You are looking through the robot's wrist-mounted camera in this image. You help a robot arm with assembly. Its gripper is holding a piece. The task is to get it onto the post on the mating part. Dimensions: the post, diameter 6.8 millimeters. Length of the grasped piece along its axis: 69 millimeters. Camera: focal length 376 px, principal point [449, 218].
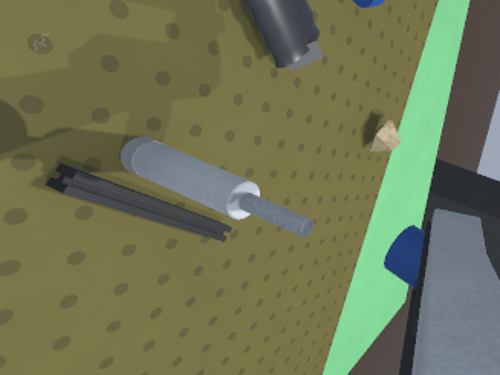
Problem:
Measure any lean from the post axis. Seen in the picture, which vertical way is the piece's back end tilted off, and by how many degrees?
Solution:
Down, 10°

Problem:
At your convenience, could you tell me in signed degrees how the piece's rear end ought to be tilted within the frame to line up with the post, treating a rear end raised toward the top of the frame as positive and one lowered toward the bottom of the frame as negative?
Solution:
+10°

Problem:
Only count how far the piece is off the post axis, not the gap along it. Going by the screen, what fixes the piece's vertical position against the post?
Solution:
Bring it lower

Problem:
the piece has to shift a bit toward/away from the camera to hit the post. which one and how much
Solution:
toward, 7.0 mm

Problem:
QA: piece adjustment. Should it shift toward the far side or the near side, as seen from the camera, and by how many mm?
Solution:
Near side, 7.0 mm
